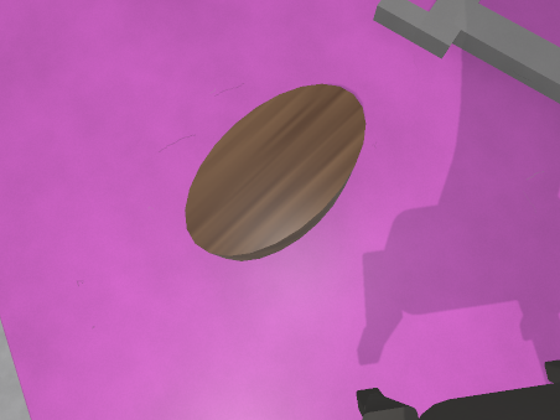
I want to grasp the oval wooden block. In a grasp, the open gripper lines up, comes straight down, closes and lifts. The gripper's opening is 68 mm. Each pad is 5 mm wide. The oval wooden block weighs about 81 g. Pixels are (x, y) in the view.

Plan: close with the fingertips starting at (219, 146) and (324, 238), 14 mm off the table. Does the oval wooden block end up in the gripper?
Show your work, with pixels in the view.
Way in: clear.
The fingers overlap it by 21 mm from their tips.
Width at the pads: 51 mm
Once gripped, the pads press on it about 5° from head-on.
Weight: about 81 g
Center of mass: (279, 177), 7 mm horizontally from the middle of where it's gripped
The pads can hold that.
Answer: Yes.
